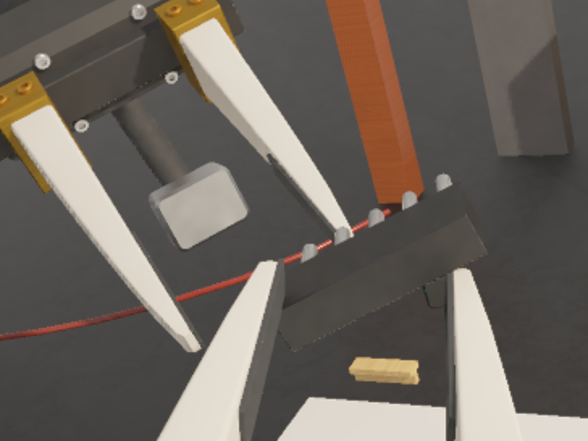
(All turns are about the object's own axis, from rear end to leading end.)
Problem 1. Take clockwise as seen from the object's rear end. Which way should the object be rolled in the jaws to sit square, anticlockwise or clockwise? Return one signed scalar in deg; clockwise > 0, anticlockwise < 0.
+31
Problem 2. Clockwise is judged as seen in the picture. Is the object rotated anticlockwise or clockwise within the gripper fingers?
anticlockwise
